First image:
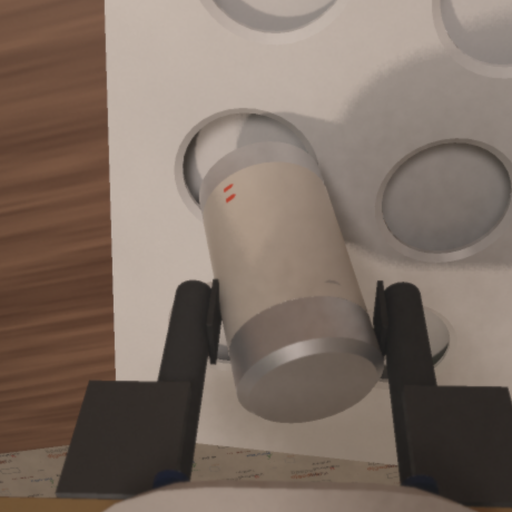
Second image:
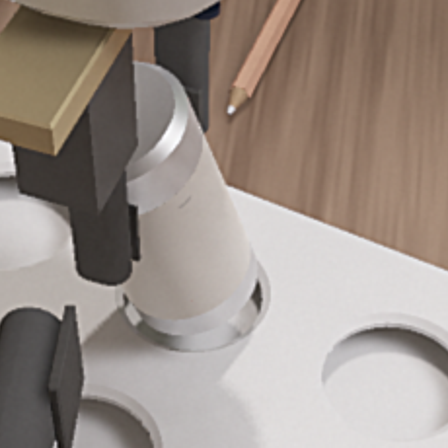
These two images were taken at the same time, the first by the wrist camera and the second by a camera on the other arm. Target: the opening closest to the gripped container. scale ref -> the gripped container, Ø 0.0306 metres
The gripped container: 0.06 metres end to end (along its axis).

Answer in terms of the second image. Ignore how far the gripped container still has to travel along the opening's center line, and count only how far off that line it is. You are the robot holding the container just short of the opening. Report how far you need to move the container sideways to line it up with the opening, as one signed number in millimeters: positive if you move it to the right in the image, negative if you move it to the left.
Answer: -0.7 mm

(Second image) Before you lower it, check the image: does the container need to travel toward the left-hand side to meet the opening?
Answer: Yes

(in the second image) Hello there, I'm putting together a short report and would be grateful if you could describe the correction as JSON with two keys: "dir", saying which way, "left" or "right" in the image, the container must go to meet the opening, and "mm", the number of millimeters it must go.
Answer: {"dir": "left", "mm": 0.7}

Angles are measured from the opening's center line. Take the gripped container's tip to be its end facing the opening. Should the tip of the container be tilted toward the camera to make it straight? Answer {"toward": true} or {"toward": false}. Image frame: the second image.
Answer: {"toward": true}

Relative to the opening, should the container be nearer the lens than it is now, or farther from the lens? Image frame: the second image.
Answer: Farther

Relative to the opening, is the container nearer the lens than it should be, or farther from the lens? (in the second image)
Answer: Nearer

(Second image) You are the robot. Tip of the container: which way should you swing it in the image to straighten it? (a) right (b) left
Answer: b

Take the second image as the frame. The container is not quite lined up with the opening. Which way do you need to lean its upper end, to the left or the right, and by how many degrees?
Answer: To the right, 16°
